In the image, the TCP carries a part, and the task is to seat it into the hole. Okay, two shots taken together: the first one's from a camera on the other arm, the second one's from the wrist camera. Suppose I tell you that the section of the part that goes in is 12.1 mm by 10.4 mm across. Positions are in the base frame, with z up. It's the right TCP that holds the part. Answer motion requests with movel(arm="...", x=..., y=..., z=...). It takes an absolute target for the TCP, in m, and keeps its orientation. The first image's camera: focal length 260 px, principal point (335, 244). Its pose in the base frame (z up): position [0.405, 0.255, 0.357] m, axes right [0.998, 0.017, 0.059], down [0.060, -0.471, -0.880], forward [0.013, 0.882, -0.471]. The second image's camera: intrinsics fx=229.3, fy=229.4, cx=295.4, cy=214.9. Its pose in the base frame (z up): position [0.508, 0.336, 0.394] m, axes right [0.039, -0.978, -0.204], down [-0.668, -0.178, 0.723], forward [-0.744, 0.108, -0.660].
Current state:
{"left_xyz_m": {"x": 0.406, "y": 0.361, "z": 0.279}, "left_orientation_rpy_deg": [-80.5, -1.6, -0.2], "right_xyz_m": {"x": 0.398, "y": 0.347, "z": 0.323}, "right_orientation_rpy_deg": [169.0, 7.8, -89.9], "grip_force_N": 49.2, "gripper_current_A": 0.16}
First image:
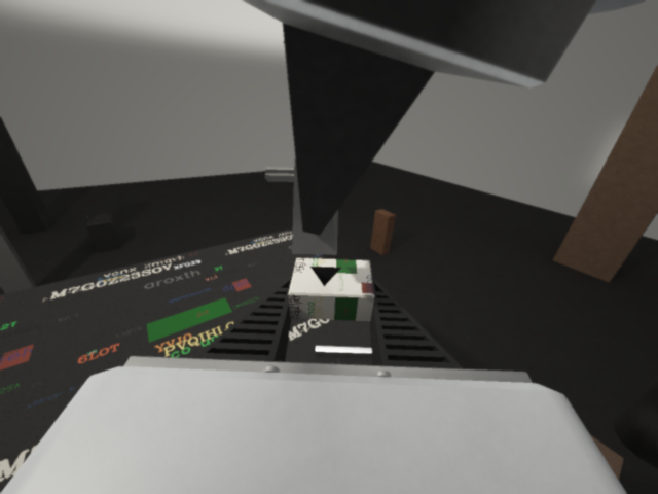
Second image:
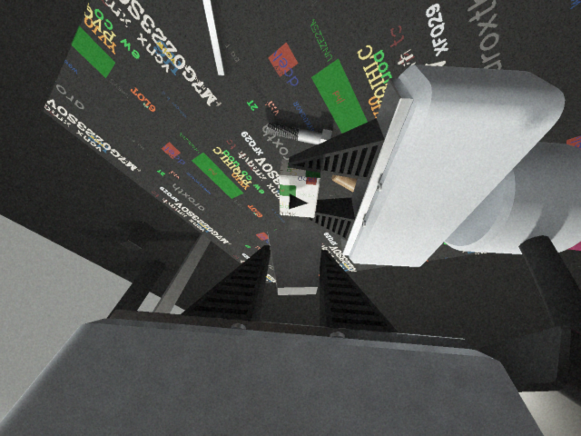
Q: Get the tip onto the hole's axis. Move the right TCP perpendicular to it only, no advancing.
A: movel(arm="right", x=0.401, y=0.347, z=0.323)
